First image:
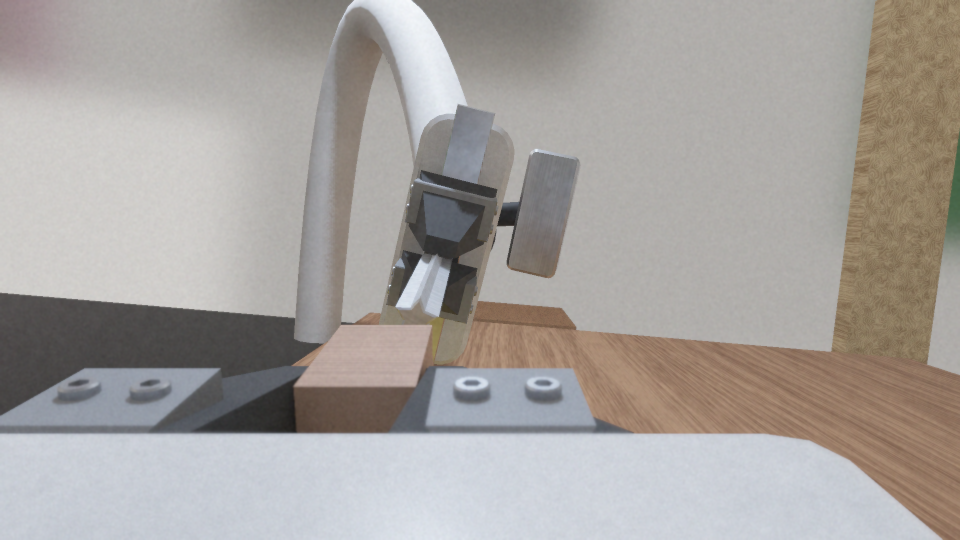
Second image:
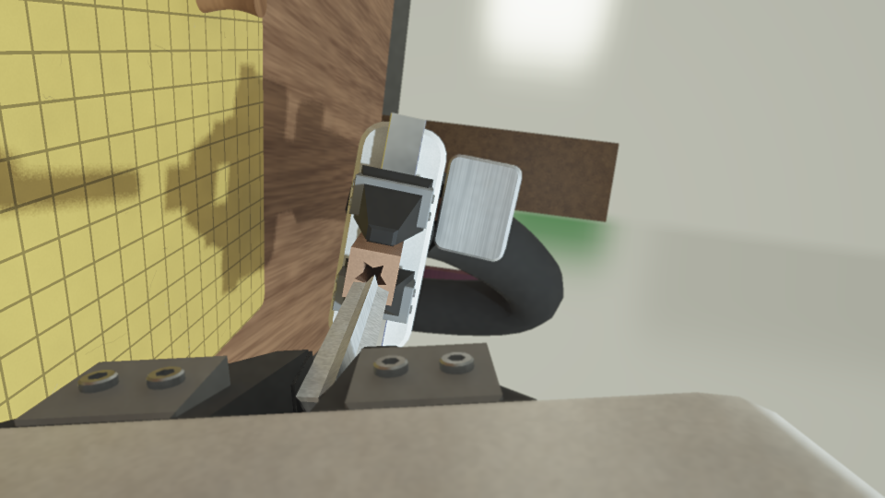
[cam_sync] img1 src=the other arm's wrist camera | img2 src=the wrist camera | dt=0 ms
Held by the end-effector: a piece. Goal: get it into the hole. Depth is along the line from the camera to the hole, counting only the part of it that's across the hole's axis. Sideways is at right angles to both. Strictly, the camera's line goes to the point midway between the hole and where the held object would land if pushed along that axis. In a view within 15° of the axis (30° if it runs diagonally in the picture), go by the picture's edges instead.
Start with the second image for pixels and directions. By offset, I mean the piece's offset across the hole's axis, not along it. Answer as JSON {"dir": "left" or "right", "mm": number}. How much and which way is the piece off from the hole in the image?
{"dir": "right", "mm": 2.3}
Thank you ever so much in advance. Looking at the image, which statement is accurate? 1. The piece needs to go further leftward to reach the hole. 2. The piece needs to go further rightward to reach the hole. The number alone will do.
1
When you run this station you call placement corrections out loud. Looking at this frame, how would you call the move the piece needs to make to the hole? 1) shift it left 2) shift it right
1
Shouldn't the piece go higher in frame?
No
